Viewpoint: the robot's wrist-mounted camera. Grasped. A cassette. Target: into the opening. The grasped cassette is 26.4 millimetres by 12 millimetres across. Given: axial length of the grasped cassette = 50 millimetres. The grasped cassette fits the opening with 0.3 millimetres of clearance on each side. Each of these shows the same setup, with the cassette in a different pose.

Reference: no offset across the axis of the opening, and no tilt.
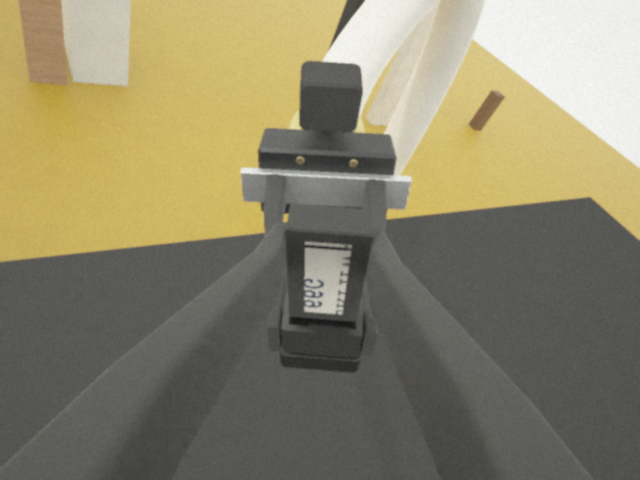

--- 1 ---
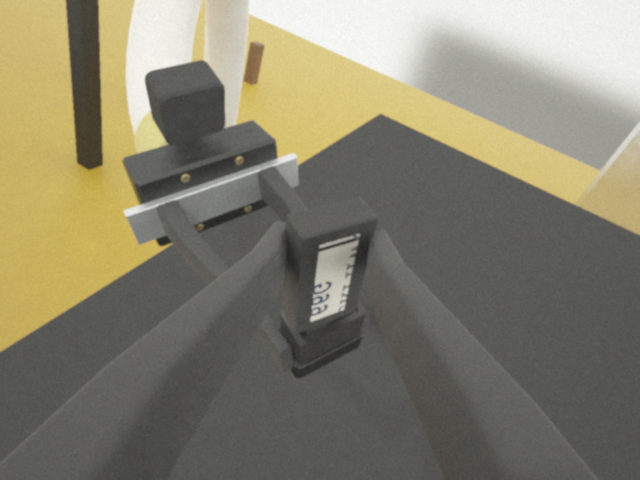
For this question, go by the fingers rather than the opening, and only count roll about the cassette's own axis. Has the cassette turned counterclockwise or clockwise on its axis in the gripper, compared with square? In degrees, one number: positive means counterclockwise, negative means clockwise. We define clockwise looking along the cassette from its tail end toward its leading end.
31
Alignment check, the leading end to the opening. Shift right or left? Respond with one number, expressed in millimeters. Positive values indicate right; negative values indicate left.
1.8
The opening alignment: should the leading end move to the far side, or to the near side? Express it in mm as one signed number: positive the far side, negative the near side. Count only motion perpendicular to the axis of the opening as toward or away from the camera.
4.5
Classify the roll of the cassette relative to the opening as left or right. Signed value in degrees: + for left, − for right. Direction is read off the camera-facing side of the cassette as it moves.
4
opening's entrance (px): (323, 311)
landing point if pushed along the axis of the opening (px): (318, 320)

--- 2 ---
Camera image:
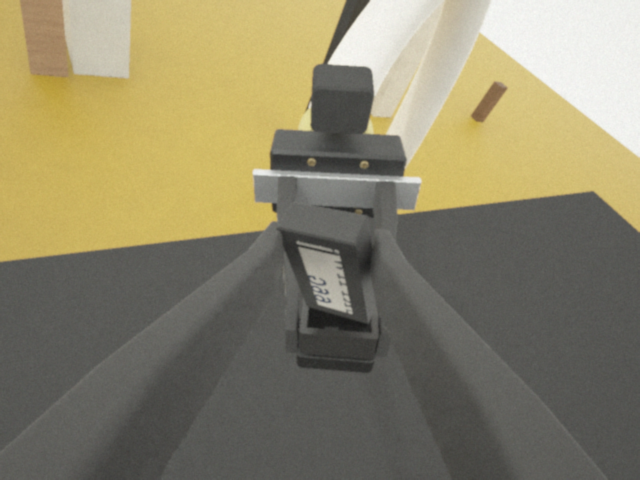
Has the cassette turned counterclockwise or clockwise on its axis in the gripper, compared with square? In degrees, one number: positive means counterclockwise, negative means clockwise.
-18
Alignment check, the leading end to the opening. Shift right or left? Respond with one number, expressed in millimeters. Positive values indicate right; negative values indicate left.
-0.2
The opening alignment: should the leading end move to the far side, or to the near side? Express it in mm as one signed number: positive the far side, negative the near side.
-0.2
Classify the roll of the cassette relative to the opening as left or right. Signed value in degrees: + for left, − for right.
19
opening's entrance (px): (339, 316)
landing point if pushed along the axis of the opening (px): (340, 316)
